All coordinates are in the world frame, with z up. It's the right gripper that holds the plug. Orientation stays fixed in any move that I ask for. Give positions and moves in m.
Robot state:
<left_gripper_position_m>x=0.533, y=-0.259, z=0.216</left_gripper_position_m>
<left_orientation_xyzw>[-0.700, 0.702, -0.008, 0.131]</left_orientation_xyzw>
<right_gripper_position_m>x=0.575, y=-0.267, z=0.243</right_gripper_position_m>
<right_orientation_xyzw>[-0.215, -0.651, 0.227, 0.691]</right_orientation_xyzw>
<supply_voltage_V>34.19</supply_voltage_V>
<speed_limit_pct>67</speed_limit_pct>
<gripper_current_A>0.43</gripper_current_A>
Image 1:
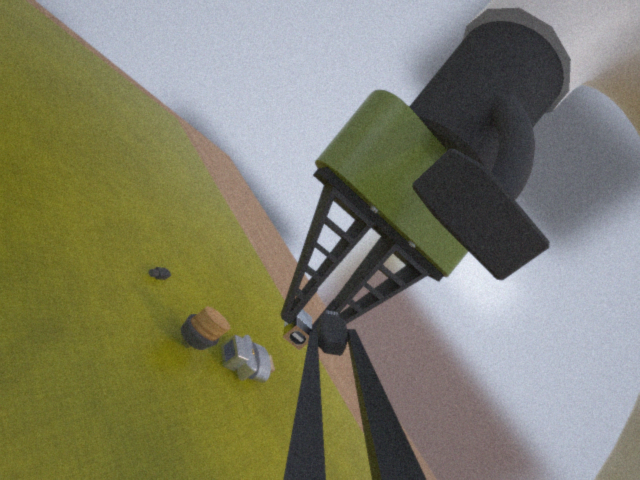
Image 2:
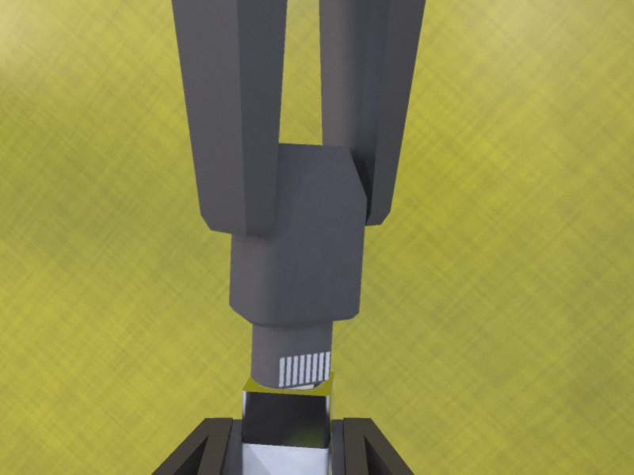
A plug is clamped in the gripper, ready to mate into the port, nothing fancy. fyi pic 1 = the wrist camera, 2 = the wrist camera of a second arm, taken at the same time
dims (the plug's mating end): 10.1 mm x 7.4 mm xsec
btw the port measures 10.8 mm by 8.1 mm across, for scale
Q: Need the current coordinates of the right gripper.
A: x=0.575, y=-0.267, z=0.243
